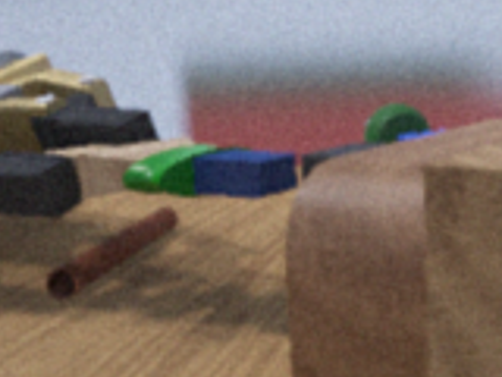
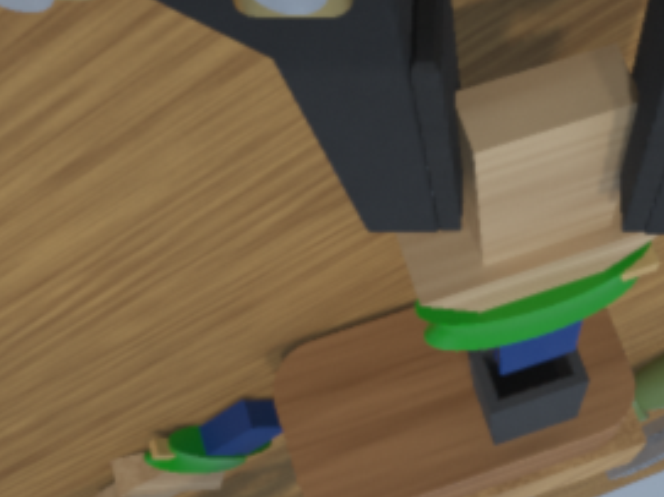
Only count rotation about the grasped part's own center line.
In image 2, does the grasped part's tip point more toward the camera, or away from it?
Away
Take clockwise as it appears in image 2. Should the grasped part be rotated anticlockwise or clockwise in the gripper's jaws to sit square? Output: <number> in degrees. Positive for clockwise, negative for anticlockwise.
+20
